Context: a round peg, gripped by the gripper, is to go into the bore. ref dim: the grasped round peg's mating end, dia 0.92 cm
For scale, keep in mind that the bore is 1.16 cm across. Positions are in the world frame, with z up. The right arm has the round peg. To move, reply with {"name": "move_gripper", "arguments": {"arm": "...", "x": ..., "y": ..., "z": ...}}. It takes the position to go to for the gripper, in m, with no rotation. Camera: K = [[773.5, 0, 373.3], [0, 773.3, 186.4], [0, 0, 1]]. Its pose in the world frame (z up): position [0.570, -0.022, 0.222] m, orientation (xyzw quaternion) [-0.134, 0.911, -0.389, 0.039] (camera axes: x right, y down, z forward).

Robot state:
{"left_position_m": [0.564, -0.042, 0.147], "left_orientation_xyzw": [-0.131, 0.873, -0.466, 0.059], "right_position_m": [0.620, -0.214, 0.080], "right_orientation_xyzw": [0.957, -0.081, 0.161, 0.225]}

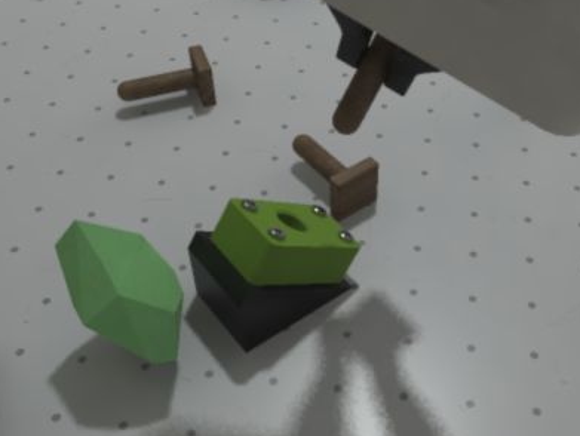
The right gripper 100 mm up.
{"name": "move_gripper", "arguments": {"arm": "right", "x": 0.620, "y": -0.214, "z": 0.180}}
